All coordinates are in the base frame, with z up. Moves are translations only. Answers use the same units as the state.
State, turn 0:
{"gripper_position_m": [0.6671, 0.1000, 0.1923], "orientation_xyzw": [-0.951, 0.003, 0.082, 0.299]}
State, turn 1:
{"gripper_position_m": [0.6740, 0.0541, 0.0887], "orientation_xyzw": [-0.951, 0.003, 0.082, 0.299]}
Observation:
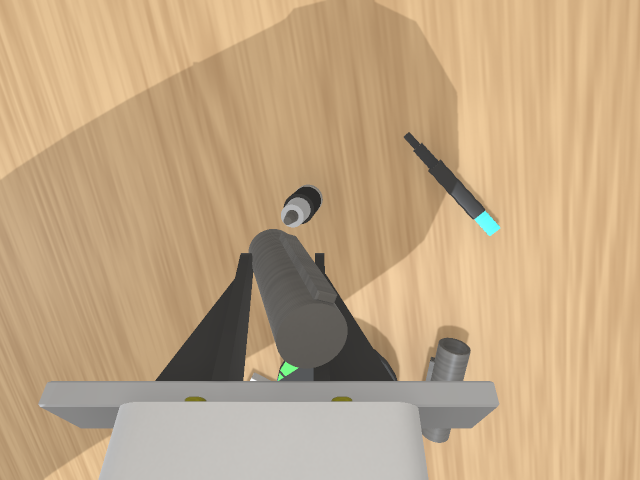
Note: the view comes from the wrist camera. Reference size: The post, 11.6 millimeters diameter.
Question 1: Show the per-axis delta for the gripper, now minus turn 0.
[0.0069, -0.0459, -0.1036]
